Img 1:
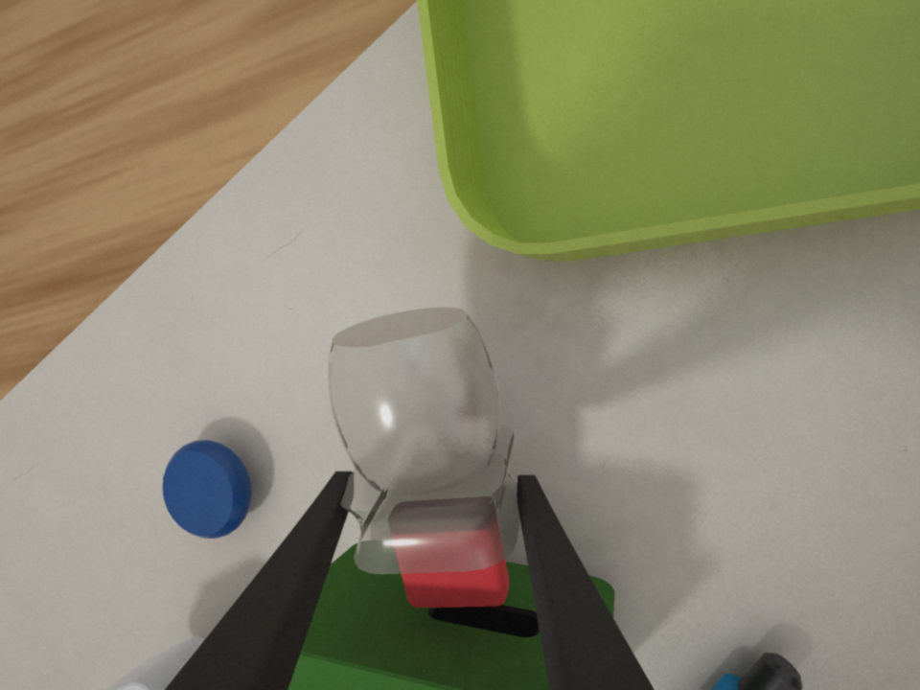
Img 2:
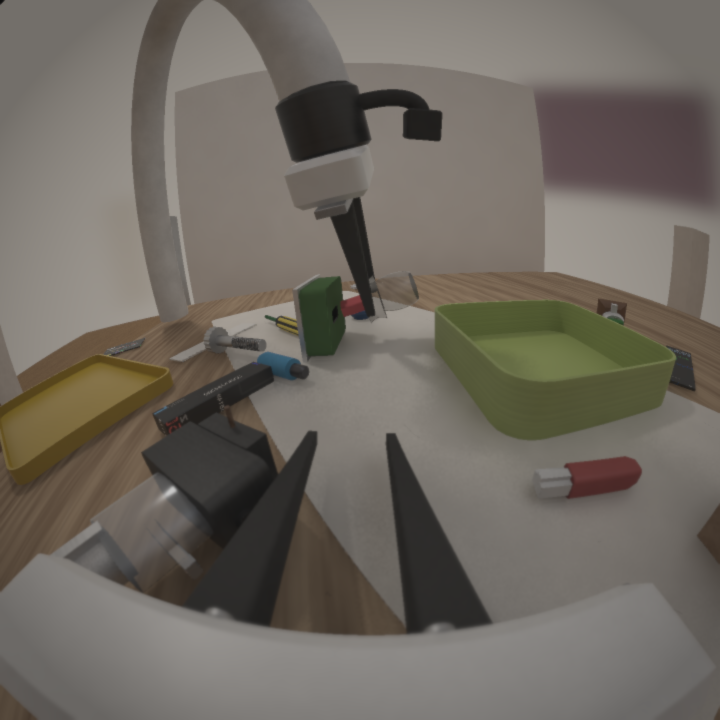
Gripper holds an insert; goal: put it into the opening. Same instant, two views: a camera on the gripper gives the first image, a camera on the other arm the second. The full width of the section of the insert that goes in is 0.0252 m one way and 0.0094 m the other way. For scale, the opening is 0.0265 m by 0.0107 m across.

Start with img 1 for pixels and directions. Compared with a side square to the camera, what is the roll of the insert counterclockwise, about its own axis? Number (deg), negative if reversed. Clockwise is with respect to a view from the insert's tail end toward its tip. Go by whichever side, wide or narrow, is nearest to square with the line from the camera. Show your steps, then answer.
Across its tip, its midline runs from (413, 595) to (506, 592)
Square to the camera, that would run from (412, 606) to (505, 582)
So it's rolled about 19° clockwise
So: -19

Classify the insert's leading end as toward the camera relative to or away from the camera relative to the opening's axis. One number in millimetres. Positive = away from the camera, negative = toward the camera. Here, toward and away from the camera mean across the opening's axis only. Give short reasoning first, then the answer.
Img 1: tip at (459, 594), opening at (485, 615)
Img 2: tip at (342, 309), opening at (335, 314)
Let g be the gap along the axis, d the offset away from img 1's camera, and s the offset to the right in img 1
s ≈ -6.6 mm
In img 1 it looks 4.4 mm out along the axis: 0.87 g + 0.49 d + 0.01 s = 4.4
In img 2 it looks -4.3 mm across the axis (down is positive): 0.86 d + 0.5 s = -4.3
Solving: g = 5.8 mm, d = -1.2 mm
So: -1.2

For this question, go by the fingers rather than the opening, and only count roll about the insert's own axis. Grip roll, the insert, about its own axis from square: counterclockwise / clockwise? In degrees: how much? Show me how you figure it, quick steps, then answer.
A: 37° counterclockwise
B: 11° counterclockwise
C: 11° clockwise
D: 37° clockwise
Across its tip, its midline runs from (413, 595) to (506, 592)
Square in the fingers, that would run from (412, 601) to (506, 586)
So it's rolled about 11° clockwise
So: C

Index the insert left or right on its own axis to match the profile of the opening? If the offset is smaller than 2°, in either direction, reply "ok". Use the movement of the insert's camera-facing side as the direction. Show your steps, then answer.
Across its tip, its midline runs from (413, 595) to (506, 592)
Matched to the opening, that would run from (415, 591) to (505, 596)
So it's rolled about 6° right
So: left

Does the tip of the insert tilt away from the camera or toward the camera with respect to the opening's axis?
away

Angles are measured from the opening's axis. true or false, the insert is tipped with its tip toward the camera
false

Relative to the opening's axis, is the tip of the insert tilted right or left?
right

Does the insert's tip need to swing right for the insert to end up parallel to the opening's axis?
no
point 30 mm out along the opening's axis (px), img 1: (488, 499)
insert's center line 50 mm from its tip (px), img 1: (418, 411)
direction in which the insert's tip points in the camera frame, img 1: [0.19, 0.94, 0.28]
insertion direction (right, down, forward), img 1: [-0.02, 0.99, 0.10]
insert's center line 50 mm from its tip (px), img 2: (393, 292)
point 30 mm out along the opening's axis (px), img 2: (367, 312)
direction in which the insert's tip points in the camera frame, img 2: [-0.95, 0.31, 0.08]
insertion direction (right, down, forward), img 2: [-0.99, 0.03, 0.11]
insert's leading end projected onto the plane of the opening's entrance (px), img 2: (336, 309)
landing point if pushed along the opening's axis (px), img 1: (458, 616)

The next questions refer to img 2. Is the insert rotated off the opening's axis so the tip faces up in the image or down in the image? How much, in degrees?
down, 15°
